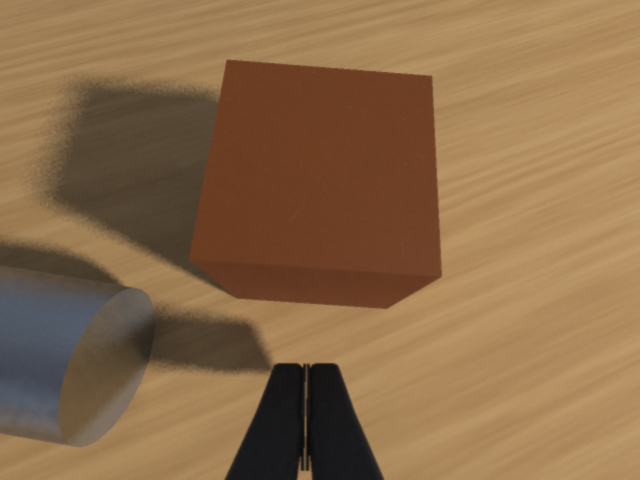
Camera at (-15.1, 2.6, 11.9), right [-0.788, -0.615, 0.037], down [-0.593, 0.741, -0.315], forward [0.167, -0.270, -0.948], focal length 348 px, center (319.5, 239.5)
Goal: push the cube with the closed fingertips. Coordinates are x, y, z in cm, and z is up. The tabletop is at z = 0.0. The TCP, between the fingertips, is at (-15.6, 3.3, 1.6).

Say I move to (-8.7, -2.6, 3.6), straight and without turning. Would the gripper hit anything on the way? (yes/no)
yes
